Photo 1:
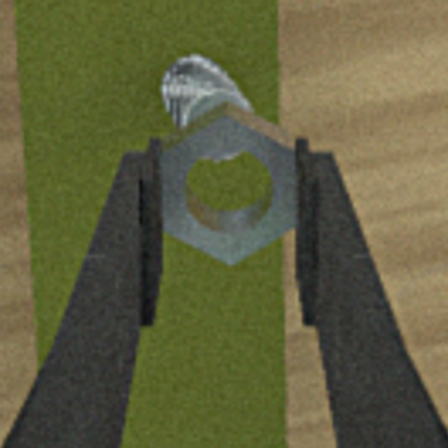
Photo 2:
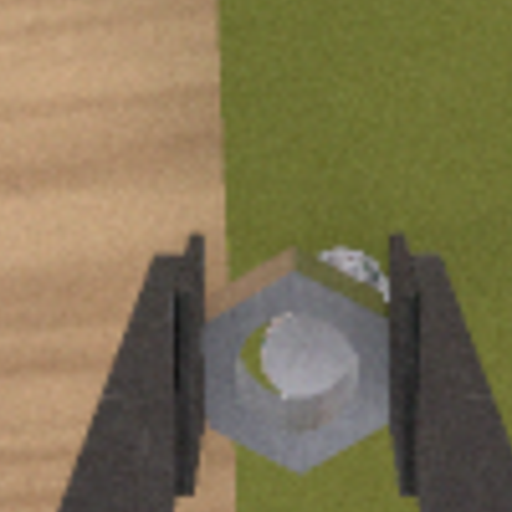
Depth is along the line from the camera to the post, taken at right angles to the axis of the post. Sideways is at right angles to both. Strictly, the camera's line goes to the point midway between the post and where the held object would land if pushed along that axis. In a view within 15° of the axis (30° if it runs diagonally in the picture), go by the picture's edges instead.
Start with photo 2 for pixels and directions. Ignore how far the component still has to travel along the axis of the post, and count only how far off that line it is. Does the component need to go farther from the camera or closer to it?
Farther from the camera, by 3.5 mm.
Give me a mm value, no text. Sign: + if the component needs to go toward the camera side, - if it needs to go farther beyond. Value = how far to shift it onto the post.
-3.5
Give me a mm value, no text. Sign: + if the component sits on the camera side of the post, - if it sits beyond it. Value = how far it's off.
3.5
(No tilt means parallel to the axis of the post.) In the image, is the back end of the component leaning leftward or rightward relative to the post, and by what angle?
Rightward, 9.0°
